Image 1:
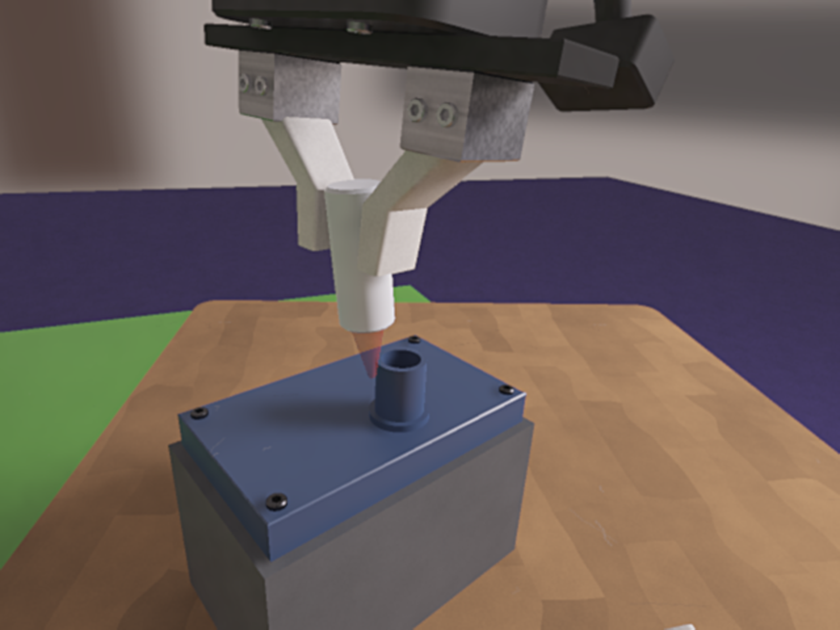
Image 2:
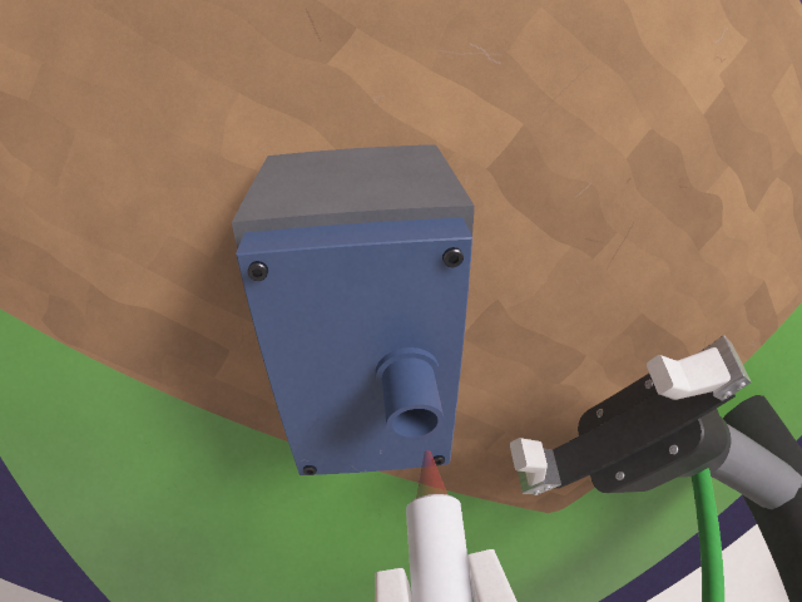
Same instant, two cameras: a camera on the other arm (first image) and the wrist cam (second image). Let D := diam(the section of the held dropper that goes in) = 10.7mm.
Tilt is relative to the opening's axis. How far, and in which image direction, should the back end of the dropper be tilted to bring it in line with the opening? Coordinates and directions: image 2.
3° to the right
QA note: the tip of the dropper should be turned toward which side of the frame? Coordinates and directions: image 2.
Left
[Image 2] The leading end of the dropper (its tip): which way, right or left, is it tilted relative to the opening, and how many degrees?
Right, 3°
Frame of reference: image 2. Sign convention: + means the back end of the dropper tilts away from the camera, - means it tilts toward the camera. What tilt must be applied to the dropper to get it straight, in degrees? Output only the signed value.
-4
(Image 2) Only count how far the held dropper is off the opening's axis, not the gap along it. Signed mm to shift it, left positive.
2.2 mm
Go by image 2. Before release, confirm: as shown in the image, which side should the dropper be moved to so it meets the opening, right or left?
Left
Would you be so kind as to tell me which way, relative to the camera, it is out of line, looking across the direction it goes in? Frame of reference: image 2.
Away from the camera
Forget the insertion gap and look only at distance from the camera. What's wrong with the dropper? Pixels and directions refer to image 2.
Too far from the camera.
